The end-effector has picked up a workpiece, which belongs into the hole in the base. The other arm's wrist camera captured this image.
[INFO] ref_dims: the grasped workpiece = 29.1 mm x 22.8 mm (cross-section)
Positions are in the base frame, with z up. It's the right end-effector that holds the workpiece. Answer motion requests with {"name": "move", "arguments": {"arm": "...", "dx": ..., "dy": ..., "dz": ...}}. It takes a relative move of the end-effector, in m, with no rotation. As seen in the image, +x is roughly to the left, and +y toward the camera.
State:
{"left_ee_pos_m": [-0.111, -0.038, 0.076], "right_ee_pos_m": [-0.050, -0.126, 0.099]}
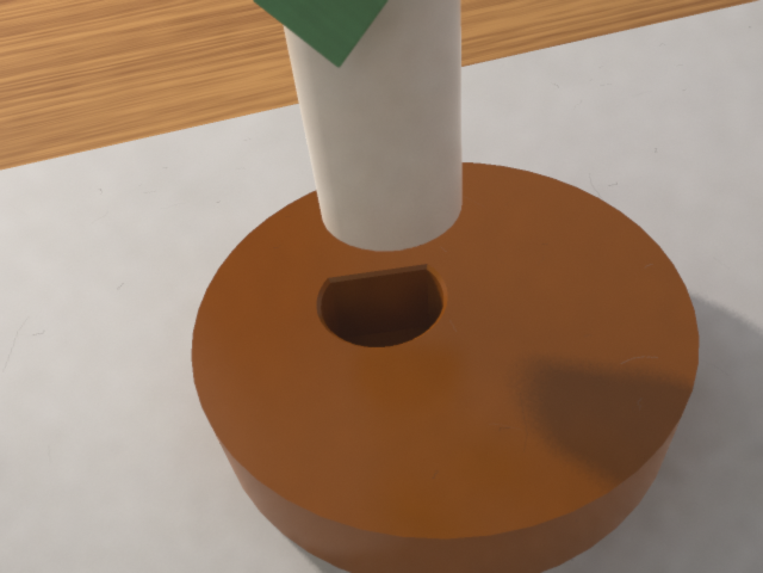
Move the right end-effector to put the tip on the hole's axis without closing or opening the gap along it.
{"name": "move", "arguments": {"arm": "right", "dx": 0.004, "dy": 0.000, "dz": 0.000}}
